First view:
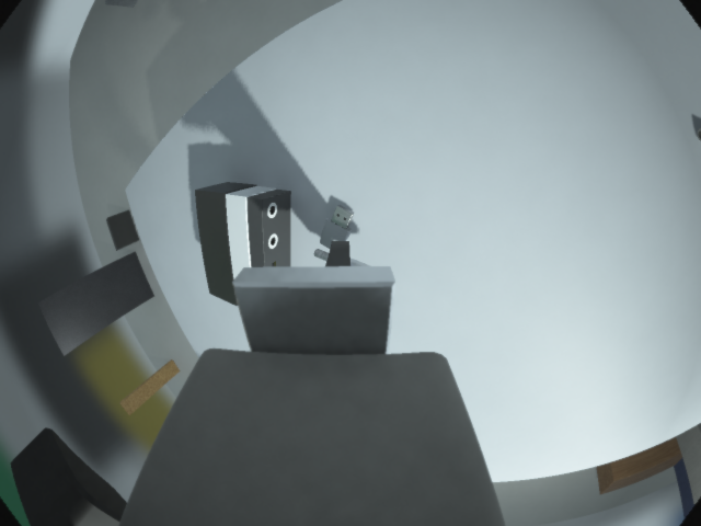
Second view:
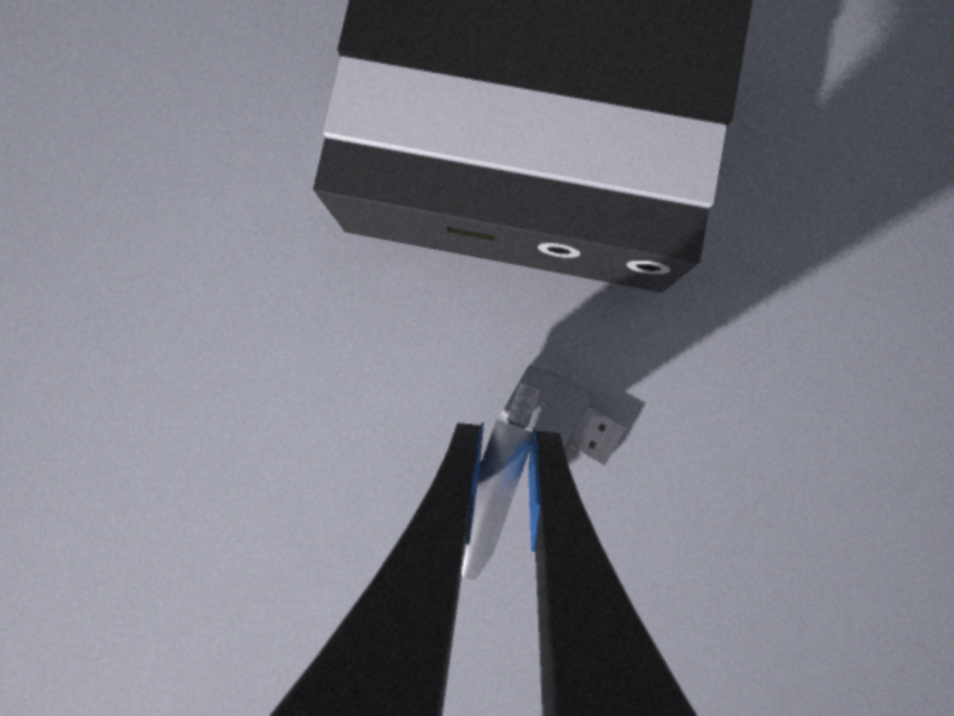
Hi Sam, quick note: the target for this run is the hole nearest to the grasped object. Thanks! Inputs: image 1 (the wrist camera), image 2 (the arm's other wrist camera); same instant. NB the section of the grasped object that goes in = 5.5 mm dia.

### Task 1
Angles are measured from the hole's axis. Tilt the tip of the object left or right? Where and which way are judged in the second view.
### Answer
Left
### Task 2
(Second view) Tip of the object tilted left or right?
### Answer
Right
